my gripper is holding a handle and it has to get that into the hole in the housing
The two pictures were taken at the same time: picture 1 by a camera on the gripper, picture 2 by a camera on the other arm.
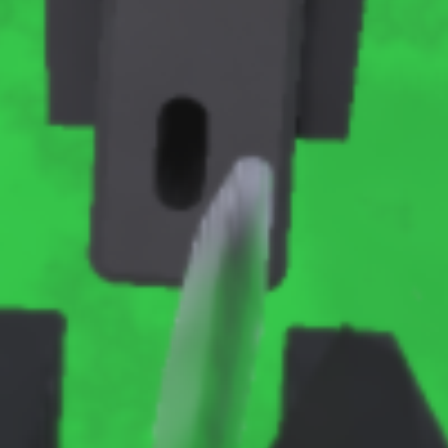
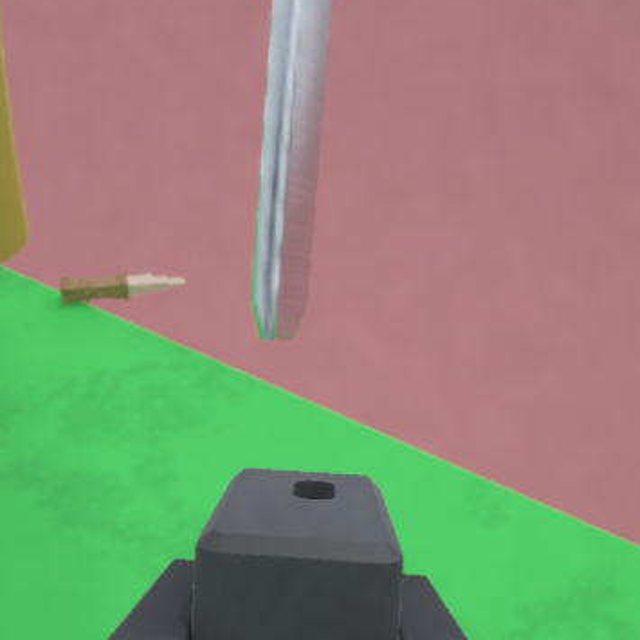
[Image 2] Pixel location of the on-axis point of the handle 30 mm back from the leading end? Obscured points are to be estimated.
(299, 42)
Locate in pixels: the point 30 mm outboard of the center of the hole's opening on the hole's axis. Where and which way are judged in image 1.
(168, 234)
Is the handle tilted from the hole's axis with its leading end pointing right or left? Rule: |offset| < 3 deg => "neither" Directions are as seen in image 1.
neither
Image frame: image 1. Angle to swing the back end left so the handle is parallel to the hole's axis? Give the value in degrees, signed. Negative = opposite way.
-1
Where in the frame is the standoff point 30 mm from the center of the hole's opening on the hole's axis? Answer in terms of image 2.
(331, 200)
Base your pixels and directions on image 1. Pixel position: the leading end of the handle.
(235, 198)
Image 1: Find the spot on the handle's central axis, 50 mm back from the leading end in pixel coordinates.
(209, 365)
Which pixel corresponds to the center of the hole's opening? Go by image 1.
(181, 153)
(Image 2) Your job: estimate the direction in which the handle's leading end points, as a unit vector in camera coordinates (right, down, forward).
[-0.08, 0.99, 0.09]
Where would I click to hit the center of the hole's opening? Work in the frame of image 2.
(314, 489)
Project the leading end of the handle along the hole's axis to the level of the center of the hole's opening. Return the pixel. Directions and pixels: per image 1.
(236, 159)
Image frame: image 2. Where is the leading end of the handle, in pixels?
(277, 339)
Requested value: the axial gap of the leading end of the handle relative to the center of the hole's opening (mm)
15.4 mm
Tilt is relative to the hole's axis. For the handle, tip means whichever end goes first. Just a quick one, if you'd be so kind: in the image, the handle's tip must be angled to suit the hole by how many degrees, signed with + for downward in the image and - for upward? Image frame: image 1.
-2°
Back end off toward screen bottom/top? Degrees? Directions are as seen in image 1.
Toward screen top, 2°
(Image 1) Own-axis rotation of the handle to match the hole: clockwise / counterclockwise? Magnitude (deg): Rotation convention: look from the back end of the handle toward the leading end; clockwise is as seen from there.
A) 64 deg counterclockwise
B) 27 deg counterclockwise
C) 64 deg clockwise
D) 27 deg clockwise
B
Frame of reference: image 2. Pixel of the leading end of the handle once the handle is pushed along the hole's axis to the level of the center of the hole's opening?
(269, 486)
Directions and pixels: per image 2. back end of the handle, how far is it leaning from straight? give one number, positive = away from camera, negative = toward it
-2°
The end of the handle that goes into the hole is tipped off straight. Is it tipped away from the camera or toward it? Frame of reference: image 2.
away
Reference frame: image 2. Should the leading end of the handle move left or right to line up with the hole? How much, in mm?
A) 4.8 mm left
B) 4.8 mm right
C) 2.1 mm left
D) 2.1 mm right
B
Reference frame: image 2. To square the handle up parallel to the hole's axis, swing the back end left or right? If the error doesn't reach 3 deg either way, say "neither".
neither
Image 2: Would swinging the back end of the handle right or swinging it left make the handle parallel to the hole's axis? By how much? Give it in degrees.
left, 1 deg
